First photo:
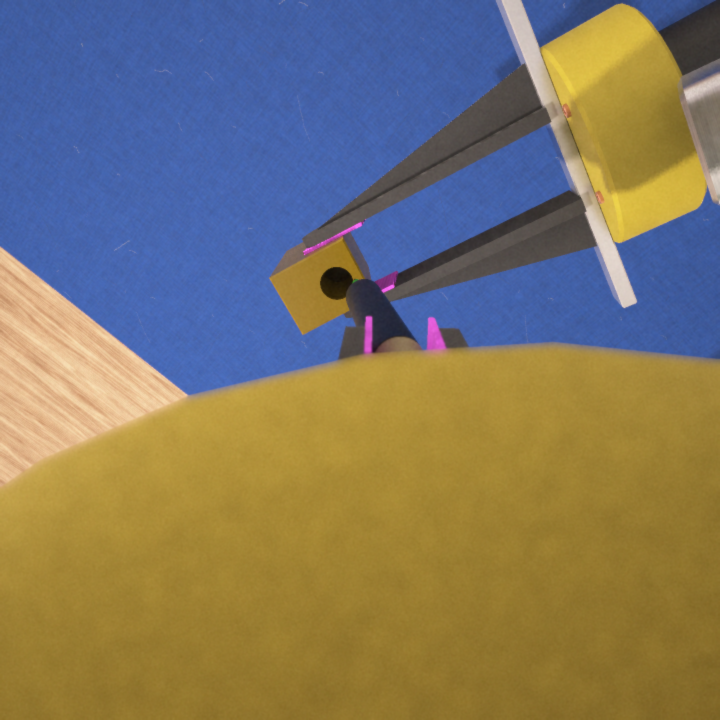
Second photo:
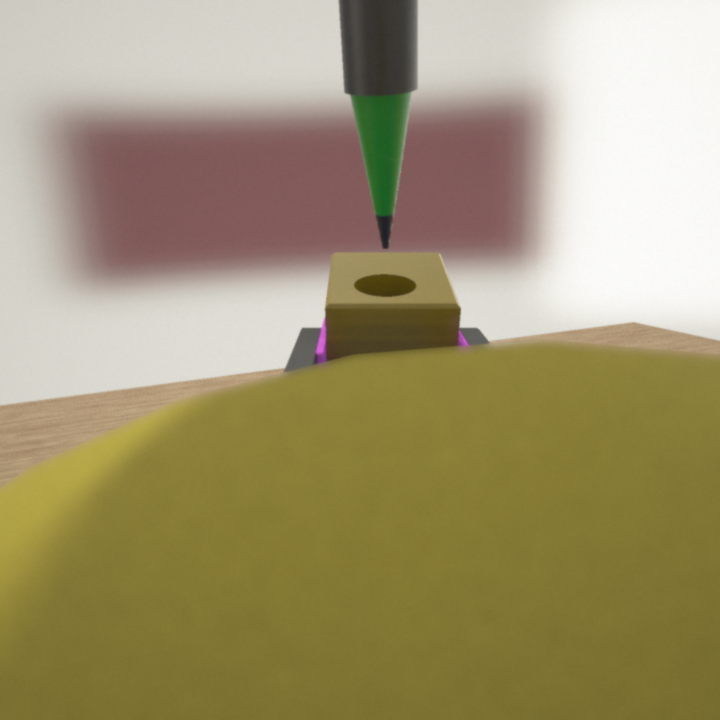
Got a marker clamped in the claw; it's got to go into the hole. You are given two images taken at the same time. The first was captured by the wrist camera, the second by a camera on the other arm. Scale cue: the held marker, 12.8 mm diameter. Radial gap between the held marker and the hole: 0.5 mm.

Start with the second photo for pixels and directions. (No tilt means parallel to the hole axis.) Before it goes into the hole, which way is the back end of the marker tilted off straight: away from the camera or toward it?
The back end is tilted 5° toward the camera.
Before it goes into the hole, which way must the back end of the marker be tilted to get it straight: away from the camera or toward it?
The back end must be tilted 5° away from the camera.
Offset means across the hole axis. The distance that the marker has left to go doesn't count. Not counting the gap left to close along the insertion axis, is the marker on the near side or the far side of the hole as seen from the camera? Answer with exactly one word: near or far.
near
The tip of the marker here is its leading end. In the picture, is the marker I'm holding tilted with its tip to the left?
No
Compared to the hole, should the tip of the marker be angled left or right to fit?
Left.
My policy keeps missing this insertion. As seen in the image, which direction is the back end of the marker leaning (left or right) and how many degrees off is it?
Left, 3 degrees
